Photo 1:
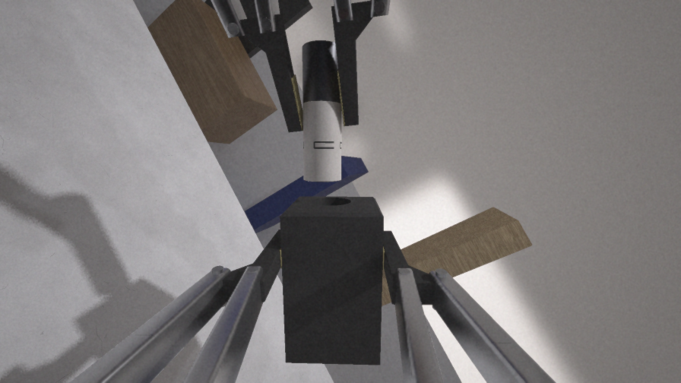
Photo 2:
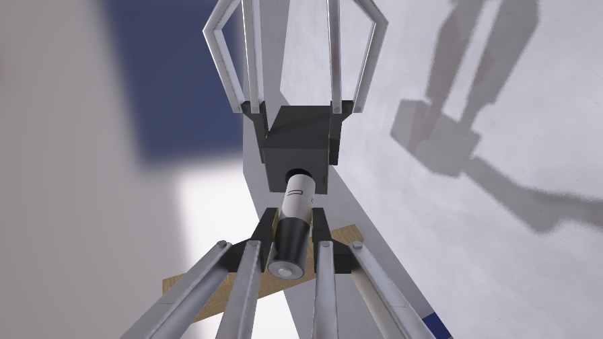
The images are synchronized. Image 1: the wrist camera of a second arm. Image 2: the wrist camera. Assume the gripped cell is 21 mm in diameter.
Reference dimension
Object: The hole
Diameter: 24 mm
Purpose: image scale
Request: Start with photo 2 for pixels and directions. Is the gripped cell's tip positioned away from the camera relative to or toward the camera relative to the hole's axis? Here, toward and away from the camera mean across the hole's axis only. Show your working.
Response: Photo 2: tip at [301, 184], hole at [299, 179]
Photo 1: tip at [322, 180], hole at [331, 201]
Let g be the gap along the axis, d the offset away from photo 2's camera, and s the offset to the right in photo 2
s ≈ 2.8 mm
In photo 2 it looks 3.0 mm out along the axis: 0.65 g + 0.76 d - 0.01 s = 3.0
In photo 1 it looks 12.0 mm out along the axis: 0.98 g + 0.19 d + 0.05 s = 12.0
Solving: g = 13.6 mm, d = -7.6 mm
Answer: toward

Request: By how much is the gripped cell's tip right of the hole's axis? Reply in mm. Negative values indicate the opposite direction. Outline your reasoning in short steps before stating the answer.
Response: Tip at [301, 184], hole at [299, 179]
Gap along the axis ≈ 13.6 mm
Pushed straight in, it lands at [303, 173]
Its miss has a component of 3.4 px right
Scale that way ≈ 1.22 px/mm
Offset = 3.4 / 1.22 = 2.8 mm
Answer: 2.8

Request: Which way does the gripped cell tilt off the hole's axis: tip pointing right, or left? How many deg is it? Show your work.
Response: Tip at [301, 184]
50 mm back along its center line: [291, 239]
If it were straight, that would be at [291, 238]
The difference has a component of 0.3 px left
At about 1.65 px/mm, that's 0.3 / 1.65 = 0.2 mm
Its back end leans asin(0.2 / 50) = 0° that way
Answer: 0 degrees

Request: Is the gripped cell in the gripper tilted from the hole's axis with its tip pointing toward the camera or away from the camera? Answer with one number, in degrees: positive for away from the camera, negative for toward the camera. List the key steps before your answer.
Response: If it were straight, the gripped cell would be seen about 42° from end-on
It's seen about 43° from end-on
Its back end leans 43 - 42 = 1° away from the camera, so its tip points toward the camera
Answer: -1
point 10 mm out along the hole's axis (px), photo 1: [331, 184]
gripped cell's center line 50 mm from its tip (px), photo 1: [322, 87]
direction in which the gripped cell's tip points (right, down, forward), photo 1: [-0.01, 0.99, 0.14]
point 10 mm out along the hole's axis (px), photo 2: [297, 187]
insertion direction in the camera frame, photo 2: [0.12, -0.61, 0.78]
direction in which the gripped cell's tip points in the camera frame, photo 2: [0.13, -0.63, 0.77]
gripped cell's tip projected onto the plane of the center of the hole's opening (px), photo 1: [322, 203]

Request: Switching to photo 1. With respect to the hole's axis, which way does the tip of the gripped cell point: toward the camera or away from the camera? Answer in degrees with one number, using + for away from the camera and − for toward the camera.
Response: -1
